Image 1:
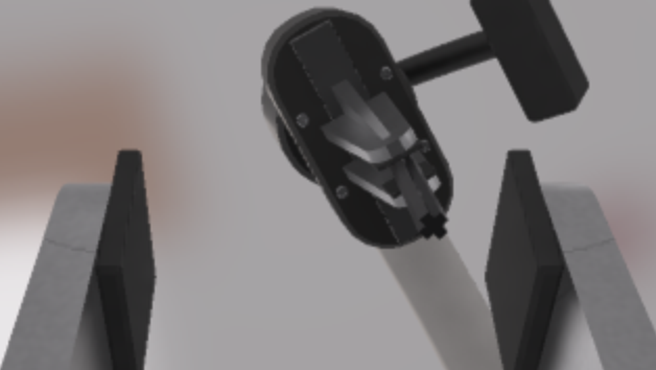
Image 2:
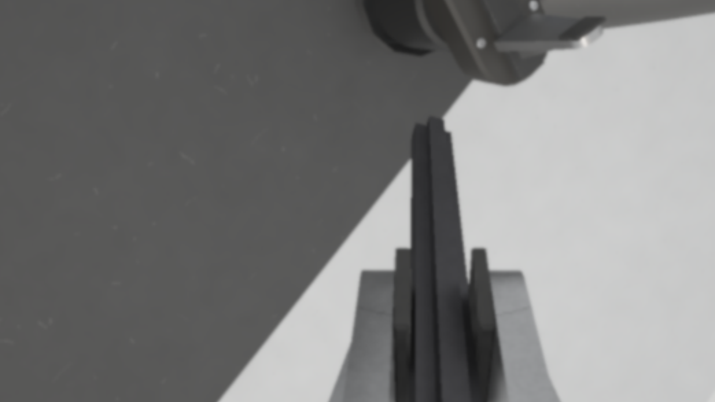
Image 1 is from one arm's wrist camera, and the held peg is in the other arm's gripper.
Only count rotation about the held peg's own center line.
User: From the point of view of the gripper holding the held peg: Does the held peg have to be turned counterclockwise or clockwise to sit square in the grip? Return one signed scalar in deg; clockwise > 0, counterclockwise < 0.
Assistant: -16
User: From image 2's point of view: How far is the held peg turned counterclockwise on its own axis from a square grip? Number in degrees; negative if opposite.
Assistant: -16
